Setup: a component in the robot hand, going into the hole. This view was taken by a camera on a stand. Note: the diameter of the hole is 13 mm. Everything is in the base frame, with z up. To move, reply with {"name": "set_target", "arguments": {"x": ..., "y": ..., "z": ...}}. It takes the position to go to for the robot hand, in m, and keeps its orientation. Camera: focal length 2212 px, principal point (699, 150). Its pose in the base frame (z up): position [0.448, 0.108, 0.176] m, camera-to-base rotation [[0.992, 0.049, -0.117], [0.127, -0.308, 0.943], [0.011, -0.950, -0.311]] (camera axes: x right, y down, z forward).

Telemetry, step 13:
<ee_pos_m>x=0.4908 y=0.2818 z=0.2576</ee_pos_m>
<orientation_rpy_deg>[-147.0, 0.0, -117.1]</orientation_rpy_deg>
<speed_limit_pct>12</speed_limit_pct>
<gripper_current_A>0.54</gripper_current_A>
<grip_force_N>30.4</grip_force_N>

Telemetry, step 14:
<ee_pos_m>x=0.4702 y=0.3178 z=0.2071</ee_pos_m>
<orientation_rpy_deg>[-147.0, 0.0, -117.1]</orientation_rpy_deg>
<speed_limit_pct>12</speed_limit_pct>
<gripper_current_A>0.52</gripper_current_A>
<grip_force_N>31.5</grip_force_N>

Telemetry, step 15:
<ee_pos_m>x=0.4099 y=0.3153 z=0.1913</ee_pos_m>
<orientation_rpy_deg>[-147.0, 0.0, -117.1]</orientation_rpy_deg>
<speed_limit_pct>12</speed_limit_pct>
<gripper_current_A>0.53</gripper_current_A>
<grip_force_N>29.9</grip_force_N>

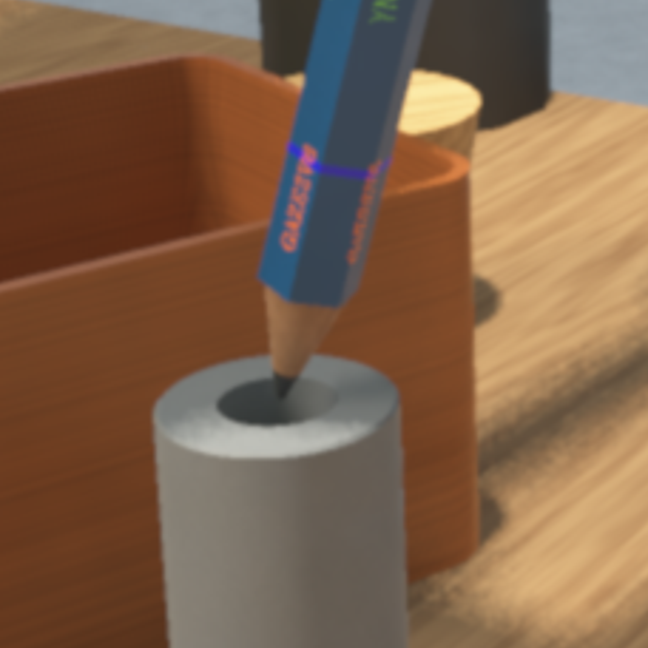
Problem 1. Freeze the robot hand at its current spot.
{"name": "set_target", "arguments": {"x": 0.4099, "y": 0.3153, "z": 0.1913}}

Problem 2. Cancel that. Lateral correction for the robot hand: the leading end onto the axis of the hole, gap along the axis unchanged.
{"name": "set_target", "arguments": {"x": 0.4098, "y": 0.3146, "z": 0.1913}}
